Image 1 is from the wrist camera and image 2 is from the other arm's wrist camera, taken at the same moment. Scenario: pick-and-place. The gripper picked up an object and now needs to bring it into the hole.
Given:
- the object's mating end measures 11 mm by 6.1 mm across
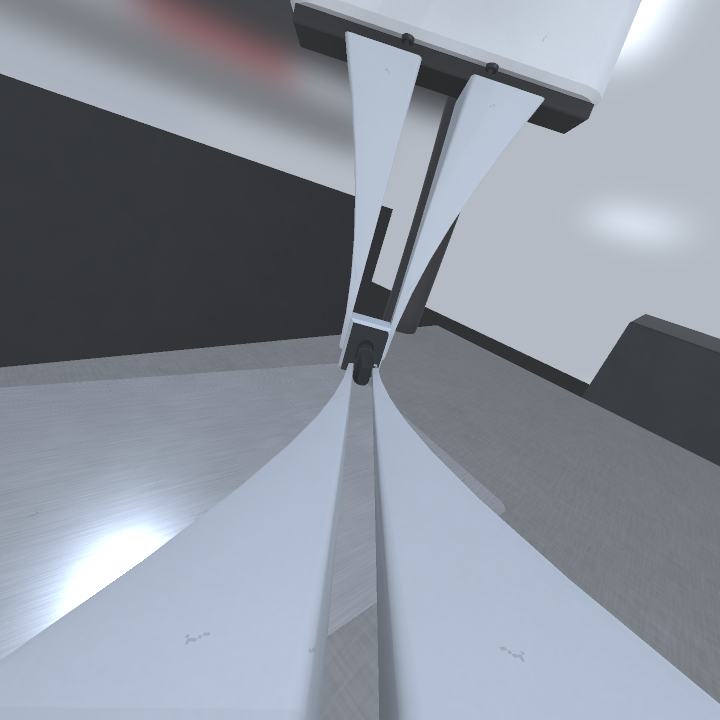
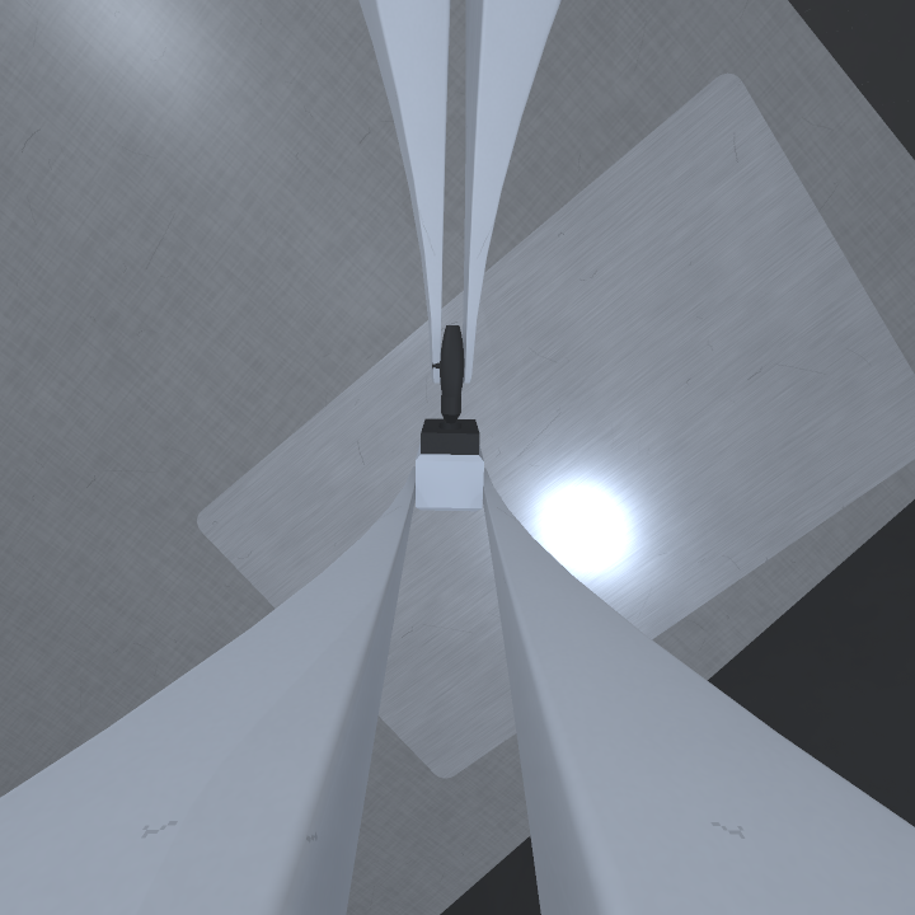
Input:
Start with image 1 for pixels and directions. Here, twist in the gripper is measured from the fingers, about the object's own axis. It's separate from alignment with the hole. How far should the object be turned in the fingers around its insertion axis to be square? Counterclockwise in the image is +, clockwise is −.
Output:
13°
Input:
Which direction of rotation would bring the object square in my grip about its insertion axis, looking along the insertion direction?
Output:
Counterclockwise
